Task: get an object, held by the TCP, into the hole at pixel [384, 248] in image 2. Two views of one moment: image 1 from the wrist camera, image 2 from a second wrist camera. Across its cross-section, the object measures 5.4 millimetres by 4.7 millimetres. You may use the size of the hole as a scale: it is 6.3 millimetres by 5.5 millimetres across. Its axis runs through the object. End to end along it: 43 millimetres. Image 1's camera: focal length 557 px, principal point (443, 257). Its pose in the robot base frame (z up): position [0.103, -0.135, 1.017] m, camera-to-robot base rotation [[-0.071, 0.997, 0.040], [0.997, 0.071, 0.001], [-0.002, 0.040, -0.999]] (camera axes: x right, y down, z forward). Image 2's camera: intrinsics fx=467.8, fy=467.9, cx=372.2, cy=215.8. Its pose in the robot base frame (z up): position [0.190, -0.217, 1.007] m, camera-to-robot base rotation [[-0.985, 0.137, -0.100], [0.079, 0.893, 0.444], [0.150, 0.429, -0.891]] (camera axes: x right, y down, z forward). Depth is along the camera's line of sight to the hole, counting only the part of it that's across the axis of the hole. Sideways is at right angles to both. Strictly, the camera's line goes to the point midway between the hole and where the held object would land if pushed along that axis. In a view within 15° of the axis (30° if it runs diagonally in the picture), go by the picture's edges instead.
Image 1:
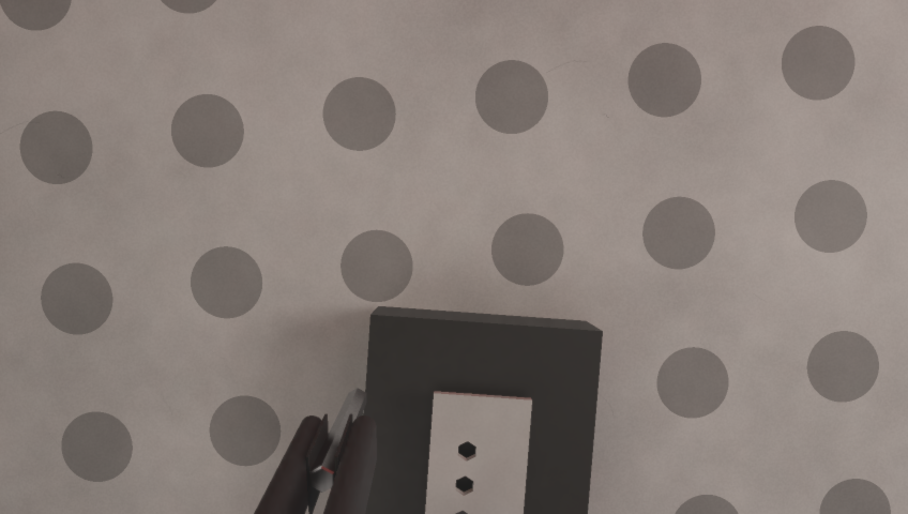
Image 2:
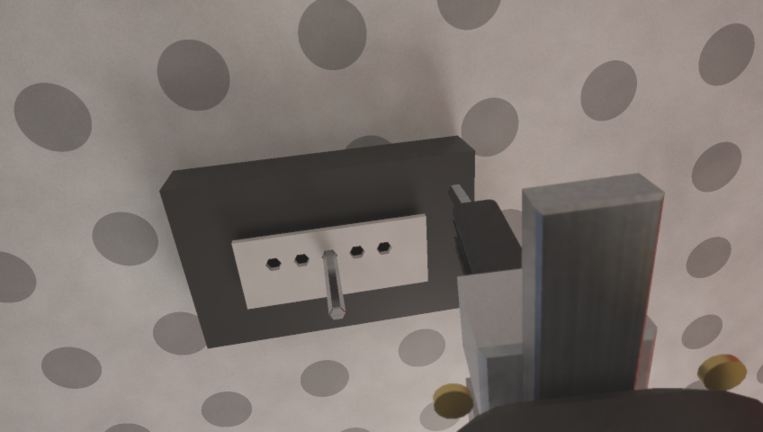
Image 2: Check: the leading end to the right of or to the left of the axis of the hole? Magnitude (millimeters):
31.8 mm right
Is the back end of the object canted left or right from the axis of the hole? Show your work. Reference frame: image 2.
Leading end at (455, 191)
10 mm back along its center line: (463, 203)
If it were straight, that would be at (465, 203)
The difference has a component of 2.2 px left
At about 3.31 px/mm, that's 2.2 / 3.31 = 0.7 mm
Its back end leans asin(0.7 / 10) = 4° that way, so its leading end points right
Answer: left
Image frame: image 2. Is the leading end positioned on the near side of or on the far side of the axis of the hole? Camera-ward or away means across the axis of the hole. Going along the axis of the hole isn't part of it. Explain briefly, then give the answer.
Image 2: leading end at (455, 191), hole at (384, 248)
Image 1: leading end at (357, 397), hole at (467, 451)
Let g be the gap along the axis, d the offset away from image 2's camera, and s the offset to the right in image 2
s ≈ 31.8 mm
In image 2 it looks -9.9 mm out along the axis: 0.52 g + 0.84 d - 0.14 s = -9.9
In image 1 it looks -27.1 mm across the axis (right is positive): 0.98 d - 0.21 s = -27.1
Solving: g = 23.2 mm, d = -20.8 mm
Answer: near side
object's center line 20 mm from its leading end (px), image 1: (344, 428)
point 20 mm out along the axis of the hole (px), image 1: (470, 479)
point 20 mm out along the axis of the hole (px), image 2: (393, 275)
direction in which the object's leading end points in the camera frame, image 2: [-0.08, -0.44, 0.89]
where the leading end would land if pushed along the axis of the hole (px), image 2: (435, 166)
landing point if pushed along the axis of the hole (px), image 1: (369, 374)
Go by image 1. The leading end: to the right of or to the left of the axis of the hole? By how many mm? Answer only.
32.9 mm left
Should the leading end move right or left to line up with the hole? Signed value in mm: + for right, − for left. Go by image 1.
32.9
